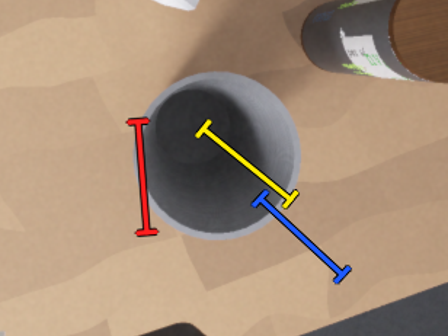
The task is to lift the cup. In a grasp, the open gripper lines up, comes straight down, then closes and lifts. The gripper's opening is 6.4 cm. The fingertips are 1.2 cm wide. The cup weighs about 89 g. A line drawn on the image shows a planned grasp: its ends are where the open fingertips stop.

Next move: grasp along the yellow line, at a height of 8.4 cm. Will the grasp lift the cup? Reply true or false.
true
